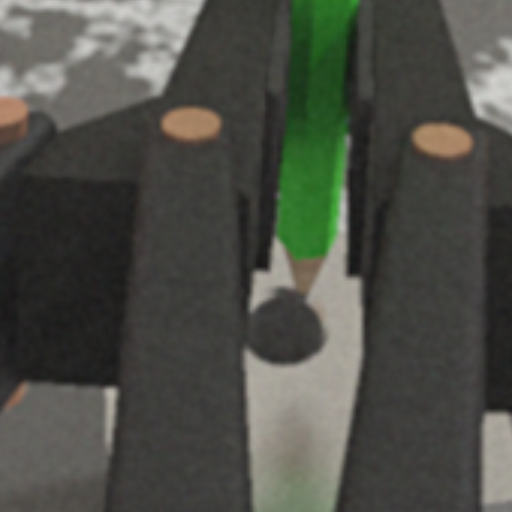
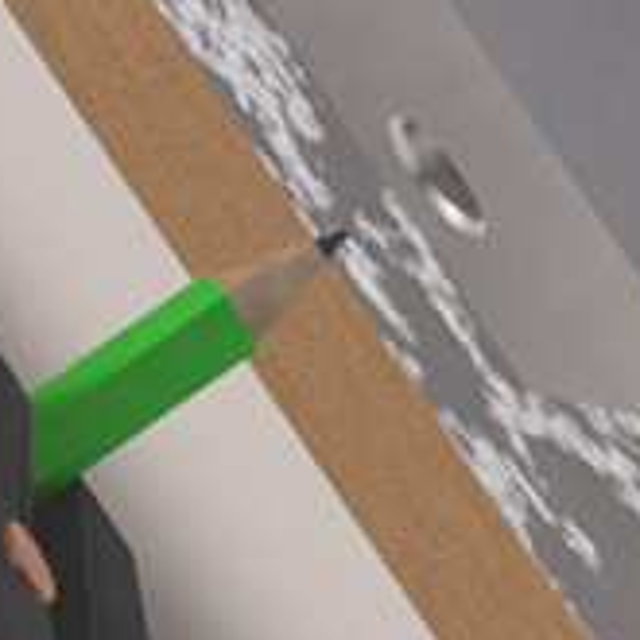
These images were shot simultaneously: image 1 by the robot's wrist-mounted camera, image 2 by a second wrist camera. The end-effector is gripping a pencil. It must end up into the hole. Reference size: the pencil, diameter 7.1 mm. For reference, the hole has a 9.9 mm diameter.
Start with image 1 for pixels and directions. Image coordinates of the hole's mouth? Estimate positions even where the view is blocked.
(283, 325)
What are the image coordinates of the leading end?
(302, 301)
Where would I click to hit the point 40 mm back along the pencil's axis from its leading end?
(323, 38)
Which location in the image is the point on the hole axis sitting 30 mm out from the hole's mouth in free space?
(293, 147)
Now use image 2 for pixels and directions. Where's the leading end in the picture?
(346, 232)
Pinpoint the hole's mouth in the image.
(435, 175)
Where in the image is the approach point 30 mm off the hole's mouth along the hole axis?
(128, 395)
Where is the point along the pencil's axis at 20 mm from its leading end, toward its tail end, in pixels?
(131, 381)
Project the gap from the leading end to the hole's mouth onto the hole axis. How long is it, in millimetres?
9.6 mm
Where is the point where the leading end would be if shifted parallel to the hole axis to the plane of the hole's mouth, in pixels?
(445, 161)
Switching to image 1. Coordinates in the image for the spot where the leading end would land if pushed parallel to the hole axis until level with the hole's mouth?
(299, 355)
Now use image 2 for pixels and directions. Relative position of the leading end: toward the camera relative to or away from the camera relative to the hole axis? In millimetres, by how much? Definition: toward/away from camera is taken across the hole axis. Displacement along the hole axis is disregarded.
toward, 4.6 mm
